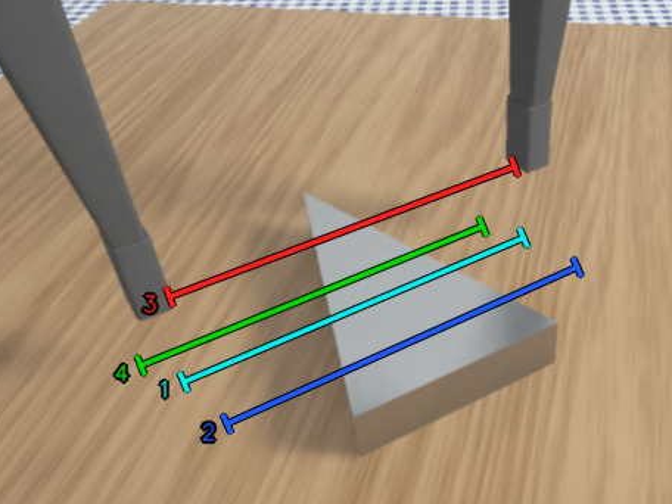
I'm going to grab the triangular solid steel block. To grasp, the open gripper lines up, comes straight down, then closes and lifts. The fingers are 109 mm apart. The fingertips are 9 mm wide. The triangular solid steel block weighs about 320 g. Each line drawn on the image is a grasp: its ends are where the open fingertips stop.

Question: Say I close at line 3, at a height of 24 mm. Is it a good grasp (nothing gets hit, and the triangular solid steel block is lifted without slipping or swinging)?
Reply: No
